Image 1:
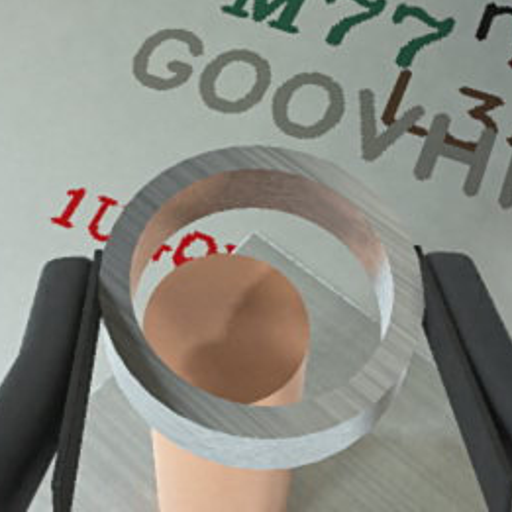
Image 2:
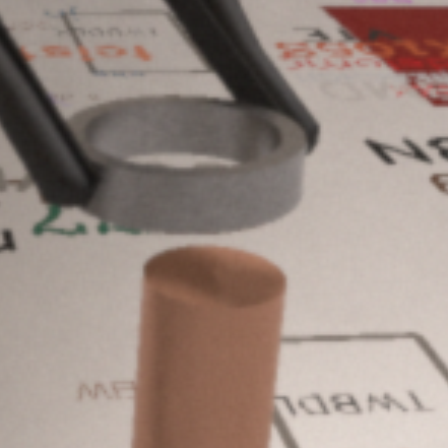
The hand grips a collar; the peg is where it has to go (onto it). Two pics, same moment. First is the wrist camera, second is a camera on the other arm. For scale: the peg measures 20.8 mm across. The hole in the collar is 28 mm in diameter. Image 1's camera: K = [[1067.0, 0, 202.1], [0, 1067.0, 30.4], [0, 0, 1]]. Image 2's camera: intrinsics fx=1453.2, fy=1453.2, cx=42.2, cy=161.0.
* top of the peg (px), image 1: (226, 325)
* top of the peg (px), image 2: (214, 275)
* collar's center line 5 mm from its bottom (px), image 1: (259, 292)
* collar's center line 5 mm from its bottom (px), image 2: (181, 155)

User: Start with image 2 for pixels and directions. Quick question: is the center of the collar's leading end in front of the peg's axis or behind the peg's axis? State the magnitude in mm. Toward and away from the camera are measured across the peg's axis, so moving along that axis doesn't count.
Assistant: 2 mm behind

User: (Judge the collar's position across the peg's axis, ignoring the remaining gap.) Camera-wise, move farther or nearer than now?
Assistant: Nearer
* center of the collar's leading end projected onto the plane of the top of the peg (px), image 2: (174, 265)
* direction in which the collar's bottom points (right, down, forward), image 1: [-0.02, 0.67, 0.74]
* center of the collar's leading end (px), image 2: (180, 187)

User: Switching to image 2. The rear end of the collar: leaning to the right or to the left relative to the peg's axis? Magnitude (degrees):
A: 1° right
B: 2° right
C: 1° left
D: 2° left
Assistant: D
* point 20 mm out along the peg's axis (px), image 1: (227, 237)
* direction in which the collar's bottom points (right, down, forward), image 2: [0.00, 0.94, 0.35]

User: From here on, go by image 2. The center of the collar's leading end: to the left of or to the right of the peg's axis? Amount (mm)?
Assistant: 6 mm left

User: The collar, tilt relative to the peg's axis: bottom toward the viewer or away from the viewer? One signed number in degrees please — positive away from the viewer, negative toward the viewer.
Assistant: 0
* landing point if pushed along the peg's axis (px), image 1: (253, 365)
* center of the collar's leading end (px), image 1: (257, 314)
